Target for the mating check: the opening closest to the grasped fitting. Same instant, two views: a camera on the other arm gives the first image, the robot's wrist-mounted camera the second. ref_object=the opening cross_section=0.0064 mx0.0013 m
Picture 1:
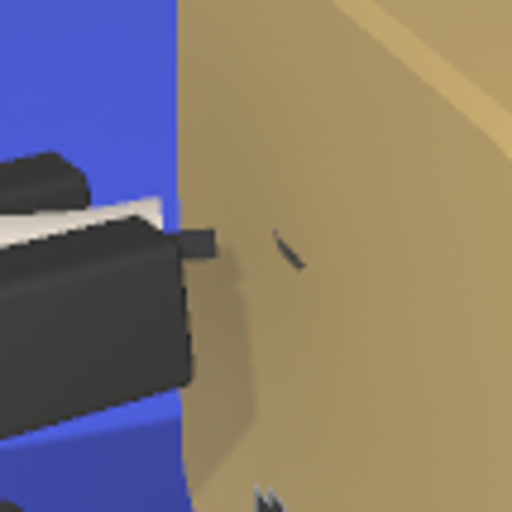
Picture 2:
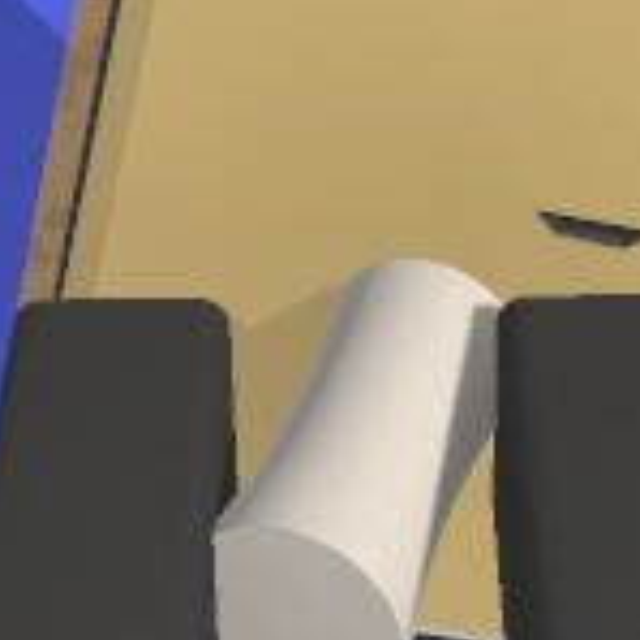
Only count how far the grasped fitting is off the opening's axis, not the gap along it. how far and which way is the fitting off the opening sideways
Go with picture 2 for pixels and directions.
7.6 mm left

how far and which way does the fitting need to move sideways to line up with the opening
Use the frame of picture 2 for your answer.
7.6 mm right

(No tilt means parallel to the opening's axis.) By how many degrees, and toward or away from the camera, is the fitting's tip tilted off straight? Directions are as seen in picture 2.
5 degrees, away from the camera.

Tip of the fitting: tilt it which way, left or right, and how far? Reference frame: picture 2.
18° to the left

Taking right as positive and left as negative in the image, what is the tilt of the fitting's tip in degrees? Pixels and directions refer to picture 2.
18°

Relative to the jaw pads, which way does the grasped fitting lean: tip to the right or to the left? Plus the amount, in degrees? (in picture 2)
right, 19 degrees
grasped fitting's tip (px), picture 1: [216, 245]
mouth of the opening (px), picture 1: [288, 253]
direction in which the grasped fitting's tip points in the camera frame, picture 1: [0.98, -0.07, 0.20]
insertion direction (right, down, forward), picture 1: [0.86, -0.20, 0.47]
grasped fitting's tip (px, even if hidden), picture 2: [455, 288]
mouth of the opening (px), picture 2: [593, 232]
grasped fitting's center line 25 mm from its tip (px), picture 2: [291, 621]
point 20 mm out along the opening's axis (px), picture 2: [639, 500]
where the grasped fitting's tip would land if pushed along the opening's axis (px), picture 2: [452, 241]
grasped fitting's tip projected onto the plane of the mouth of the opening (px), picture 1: [254, 235]
